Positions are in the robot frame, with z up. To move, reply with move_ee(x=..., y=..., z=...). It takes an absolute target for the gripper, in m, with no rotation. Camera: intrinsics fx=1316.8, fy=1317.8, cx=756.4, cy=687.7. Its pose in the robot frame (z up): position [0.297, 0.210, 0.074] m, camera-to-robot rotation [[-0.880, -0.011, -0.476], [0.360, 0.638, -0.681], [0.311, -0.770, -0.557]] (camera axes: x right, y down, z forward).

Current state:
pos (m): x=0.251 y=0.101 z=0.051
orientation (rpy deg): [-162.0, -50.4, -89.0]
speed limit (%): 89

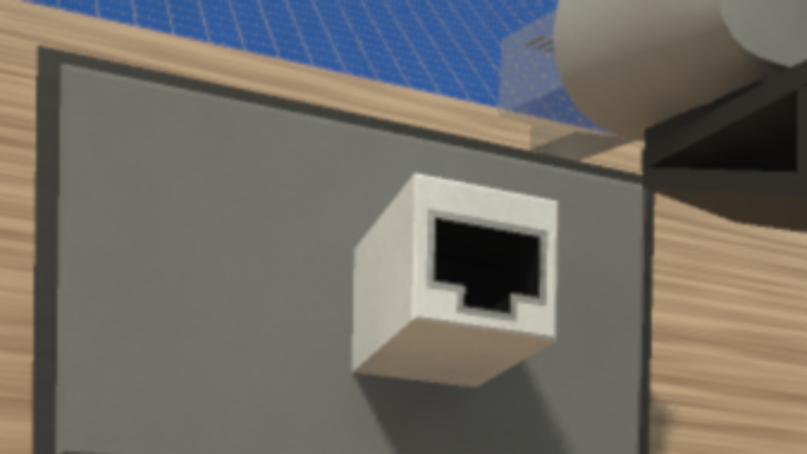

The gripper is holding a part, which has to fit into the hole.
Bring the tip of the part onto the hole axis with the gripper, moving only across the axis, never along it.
move_ee(x=0.251, y=0.107, z=0.043)
